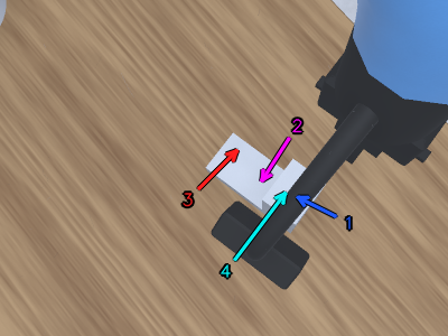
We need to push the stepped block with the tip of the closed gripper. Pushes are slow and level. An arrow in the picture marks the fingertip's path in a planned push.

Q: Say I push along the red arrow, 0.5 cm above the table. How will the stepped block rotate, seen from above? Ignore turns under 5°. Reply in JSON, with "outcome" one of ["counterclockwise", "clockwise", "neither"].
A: {"outcome": "clockwise"}
